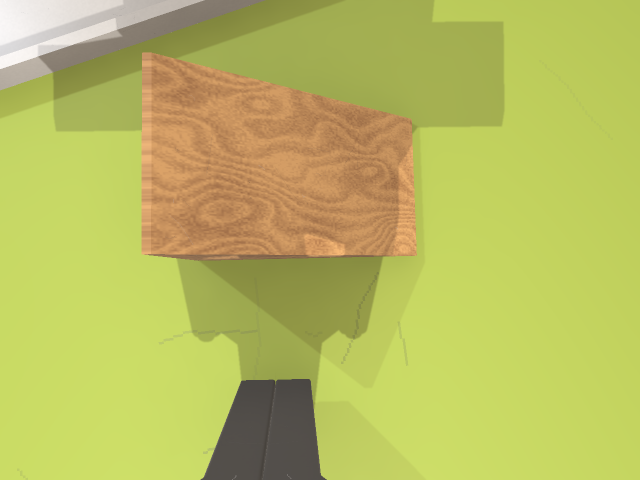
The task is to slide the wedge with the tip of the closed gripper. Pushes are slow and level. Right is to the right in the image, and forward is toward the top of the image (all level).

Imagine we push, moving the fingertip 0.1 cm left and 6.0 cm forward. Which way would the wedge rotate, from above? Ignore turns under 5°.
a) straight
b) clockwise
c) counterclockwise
a

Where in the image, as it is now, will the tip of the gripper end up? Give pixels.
(274, 207)

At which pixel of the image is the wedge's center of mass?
(269, 180)
